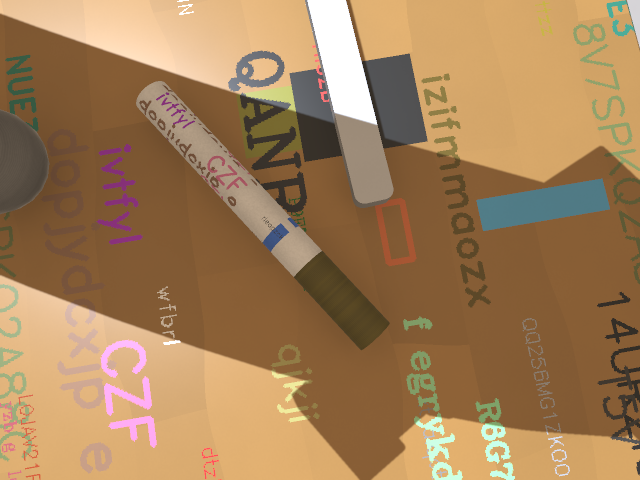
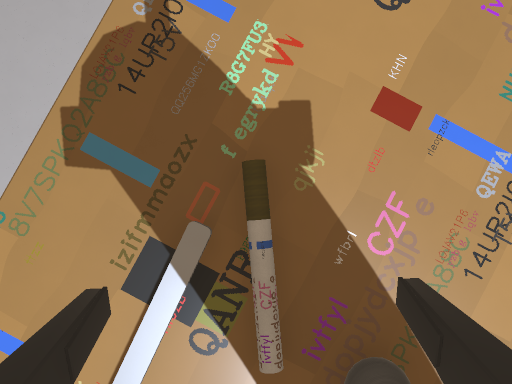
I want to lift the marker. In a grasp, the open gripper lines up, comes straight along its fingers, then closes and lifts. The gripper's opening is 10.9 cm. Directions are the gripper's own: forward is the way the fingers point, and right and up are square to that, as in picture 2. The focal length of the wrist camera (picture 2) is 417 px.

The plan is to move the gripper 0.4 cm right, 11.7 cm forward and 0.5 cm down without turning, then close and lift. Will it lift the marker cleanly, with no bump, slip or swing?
No.

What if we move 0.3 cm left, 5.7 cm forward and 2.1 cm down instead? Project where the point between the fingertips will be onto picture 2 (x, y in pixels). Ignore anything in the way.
(247, 271)

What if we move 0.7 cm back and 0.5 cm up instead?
(253, 292)
